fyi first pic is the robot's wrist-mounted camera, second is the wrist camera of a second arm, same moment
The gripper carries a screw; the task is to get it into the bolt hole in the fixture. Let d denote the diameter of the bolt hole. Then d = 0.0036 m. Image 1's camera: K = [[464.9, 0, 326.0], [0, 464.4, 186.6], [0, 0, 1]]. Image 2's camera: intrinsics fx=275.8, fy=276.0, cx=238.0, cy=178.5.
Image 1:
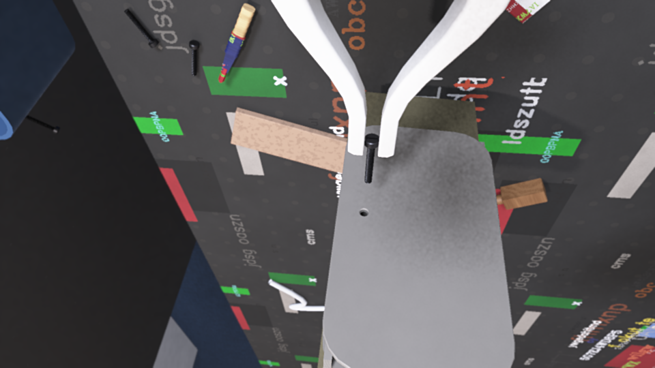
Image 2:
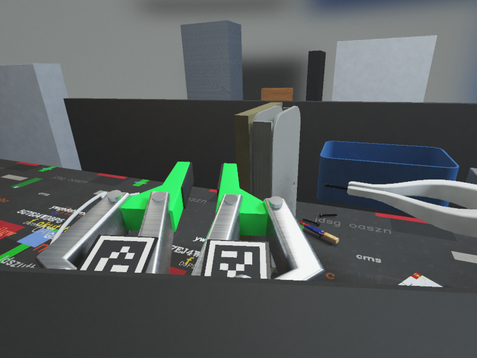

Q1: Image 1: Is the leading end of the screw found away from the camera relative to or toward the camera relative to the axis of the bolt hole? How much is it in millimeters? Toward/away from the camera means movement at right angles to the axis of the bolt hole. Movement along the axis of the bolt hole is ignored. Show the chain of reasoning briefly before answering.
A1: Image 1: leading end at [368, 181], bolt hole at [364, 212]
Image 2: leading end at [325, 185], bolt hole at [294, 184]
Let g be the gap along the axis, d the offset away from image 1's camera, and s the offset to the right in image 1
s ≈ 0.0 mm
In image 1 it looks 12.4 mm out along the axis: 0.57 g + 0.82 d = 12.4
In image 2 it looks 25.6 mm out along the axis: 0.97 g + 0.08 d - 0.21 s = 25.6
Solving: g = 26.7 mm, d = -3.4 mm
So: 3.4 mm toward

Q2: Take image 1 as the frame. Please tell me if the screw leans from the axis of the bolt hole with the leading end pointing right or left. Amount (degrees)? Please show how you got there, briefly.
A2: Leading end at [368, 181]
20 mm back along its center line: [371, 145]
If it were straight, that would be at [372, 146]
The difference has a component of 1.5 px left
At about 2.79 px/mm, that's 1.5 / 2.79 = 0.5 mm
Its tail end leans asin(0.5 / 20) = 1° that way, so its leading end points right
So: 1° right

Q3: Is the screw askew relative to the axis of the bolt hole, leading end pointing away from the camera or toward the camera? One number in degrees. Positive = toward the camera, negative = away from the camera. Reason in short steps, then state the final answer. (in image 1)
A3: If it were straight, the screw would be seen about 39° from end-on
It's seen about 41° from end-on
Its tail end leans 41 - 39 = 2° away from the camera, so its leading end points toward the camera
So: 2

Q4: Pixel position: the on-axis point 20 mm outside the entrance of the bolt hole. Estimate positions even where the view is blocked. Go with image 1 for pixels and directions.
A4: [367, 184]

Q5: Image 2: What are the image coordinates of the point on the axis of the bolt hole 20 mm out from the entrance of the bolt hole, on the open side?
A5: [317, 187]

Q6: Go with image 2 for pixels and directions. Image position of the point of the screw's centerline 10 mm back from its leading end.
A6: [337, 187]

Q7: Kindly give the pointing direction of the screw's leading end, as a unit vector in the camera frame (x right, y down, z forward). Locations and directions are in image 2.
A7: [-0.91, -0.16, 0.38]

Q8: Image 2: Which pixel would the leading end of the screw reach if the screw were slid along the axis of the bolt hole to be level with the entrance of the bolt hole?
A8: [294, 180]

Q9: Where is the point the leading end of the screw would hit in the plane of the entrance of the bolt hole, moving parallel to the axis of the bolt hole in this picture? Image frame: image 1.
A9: [363, 218]

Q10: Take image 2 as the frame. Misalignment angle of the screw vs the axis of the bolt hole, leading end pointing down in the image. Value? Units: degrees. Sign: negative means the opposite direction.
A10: -1
